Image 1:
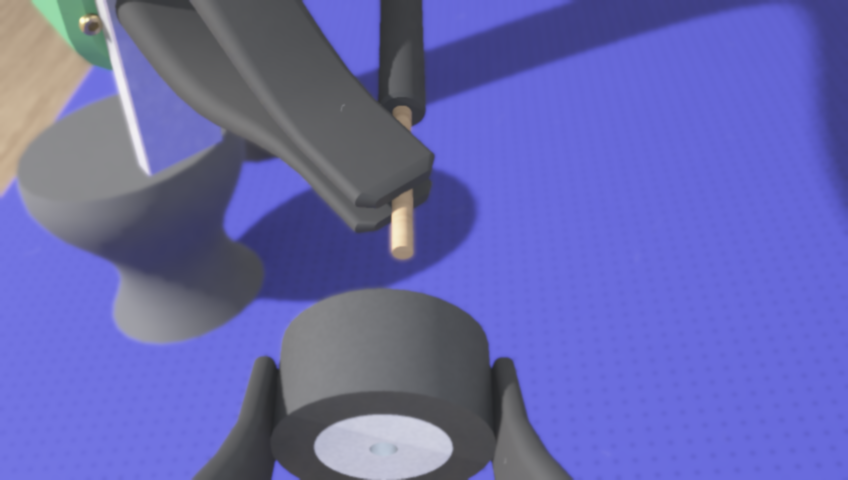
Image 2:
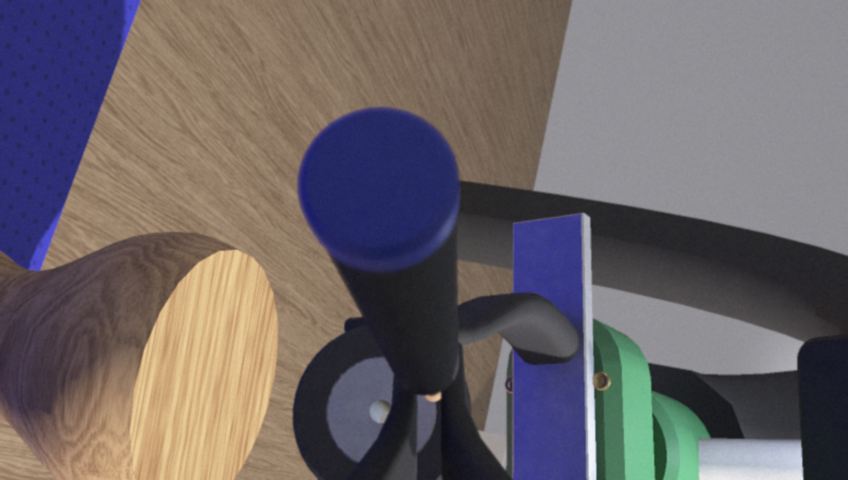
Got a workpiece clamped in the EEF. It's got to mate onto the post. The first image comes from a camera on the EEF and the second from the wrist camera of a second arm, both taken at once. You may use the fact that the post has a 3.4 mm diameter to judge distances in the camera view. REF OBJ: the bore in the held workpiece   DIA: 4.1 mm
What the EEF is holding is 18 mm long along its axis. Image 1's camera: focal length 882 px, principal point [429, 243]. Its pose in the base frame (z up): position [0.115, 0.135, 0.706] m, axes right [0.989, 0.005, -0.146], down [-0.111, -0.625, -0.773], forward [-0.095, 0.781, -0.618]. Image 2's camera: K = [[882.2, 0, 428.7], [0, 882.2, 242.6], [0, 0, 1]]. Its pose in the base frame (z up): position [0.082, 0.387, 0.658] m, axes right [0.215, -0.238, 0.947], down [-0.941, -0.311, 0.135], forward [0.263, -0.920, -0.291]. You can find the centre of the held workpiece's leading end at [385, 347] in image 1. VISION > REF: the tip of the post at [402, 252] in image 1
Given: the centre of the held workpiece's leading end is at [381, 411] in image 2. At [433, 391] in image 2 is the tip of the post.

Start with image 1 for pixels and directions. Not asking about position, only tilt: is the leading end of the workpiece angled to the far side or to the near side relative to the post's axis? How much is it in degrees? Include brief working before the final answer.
Leading end at [385, 347]
10 mm back along its center line: [384, 403]
If it were straight, that would be at [385, 404]
The difference has a component of 0.6 px to the near side
At about 3.29 px/mm, that's 0.6 / 3.29 = 0.2 mm
Its back end leans asin(0.2 / 10) = 1° that way, so its leading end points to the far side
=> 1 deg to the far side
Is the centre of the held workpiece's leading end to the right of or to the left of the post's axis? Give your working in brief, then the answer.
Leading end at [385, 347], post at [402, 252]
Gap along the axis ≈ 11.5 mm
Pushed straight on, it lands at [386, 288]
Its miss has a component of 16.2 px left
Scale that way ≈ 6.19 px/mm
Offset = 16.2 / 6.19 = 2.6 mm
=> left
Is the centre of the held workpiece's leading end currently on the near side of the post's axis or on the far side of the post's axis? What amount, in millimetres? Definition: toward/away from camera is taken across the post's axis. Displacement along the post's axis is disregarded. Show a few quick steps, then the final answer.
Leading end at [385, 347], post at [402, 252]
Gap along the axis ≈ 11.5 mm
Pushed straight on, it lands at [386, 288]
Its miss has a component of 36.3 px to the far side
Scale that way ≈ 3.77 px/mm
Offset = 36.3 / 3.77 = 9.6 mm
=> 9.6 mm to the far side
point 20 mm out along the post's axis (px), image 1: [403, 361]
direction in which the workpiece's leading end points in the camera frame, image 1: [-0.01, -0.76, 0.65]
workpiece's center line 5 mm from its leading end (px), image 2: [383, 414]
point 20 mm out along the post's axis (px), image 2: [436, 403]
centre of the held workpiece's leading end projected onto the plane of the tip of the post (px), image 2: [375, 404]
